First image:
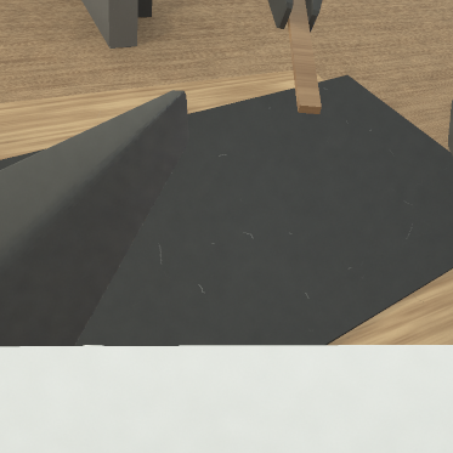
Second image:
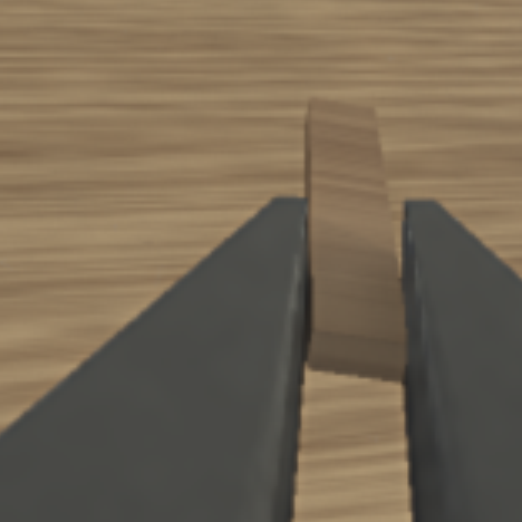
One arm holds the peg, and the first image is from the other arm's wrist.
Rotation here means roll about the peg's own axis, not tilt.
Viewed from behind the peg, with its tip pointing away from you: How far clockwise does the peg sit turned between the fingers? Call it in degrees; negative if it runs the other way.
9
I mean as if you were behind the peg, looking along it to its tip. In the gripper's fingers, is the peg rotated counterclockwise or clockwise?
Clockwise
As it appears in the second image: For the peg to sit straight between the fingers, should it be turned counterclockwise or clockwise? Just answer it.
Counterclockwise
